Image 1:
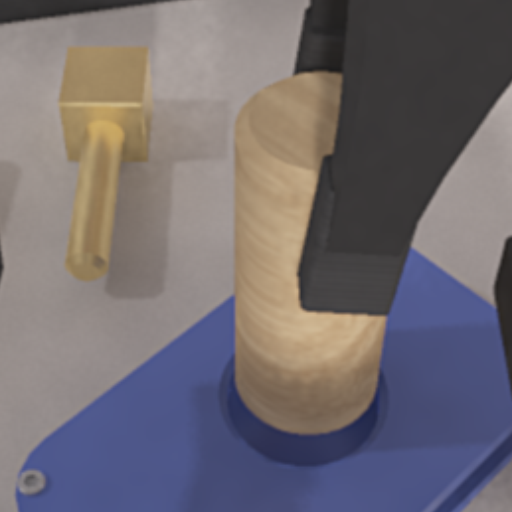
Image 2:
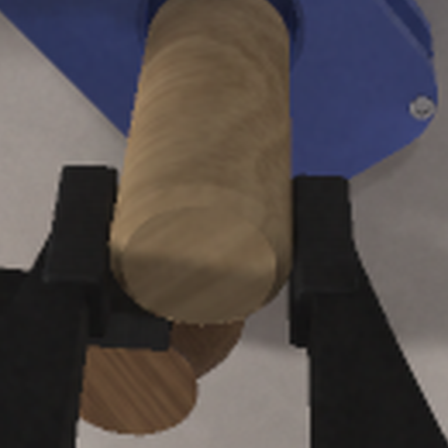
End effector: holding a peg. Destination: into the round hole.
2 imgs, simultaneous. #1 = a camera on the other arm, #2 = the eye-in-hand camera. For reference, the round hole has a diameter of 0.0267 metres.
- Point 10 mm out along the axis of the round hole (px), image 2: x=214, y=58
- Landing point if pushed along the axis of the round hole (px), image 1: x=304, y=393
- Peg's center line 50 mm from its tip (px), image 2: x=202, y=224
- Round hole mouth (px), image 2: x=220, y=29
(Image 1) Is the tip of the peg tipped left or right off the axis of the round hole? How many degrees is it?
0°
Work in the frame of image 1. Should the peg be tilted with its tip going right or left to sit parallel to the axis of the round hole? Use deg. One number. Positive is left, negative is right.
0
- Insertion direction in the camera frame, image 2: [0.12, -0.59, 0.80]
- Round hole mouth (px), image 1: x=303, y=394
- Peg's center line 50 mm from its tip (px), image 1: x=320, y=168
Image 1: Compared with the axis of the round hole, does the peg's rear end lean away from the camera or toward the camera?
Away
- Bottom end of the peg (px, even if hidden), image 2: x=218, y=41
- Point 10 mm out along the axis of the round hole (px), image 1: x=306, y=361
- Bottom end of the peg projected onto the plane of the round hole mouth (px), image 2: x=220, y=30
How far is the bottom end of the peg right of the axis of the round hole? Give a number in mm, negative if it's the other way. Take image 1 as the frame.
+0.1
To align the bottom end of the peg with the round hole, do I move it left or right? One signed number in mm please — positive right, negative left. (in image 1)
-0.1
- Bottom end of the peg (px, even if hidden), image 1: x=305, y=380
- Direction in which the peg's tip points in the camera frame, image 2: [0.07, -0.59, 0.81]
